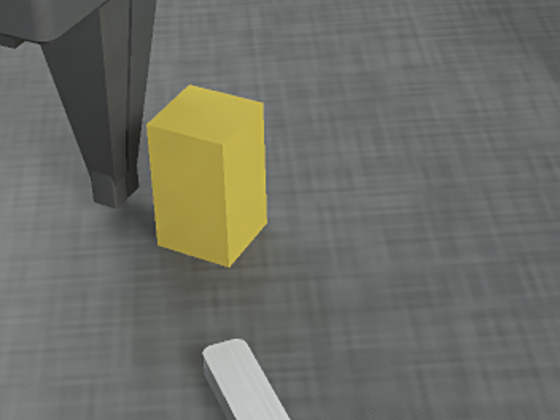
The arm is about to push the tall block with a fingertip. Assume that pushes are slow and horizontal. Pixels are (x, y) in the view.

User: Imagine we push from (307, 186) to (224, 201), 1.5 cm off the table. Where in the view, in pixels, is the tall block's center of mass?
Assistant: (209, 175)

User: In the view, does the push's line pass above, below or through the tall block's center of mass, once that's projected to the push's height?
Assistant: Through it

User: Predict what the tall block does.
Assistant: It slides along with almost no turn.
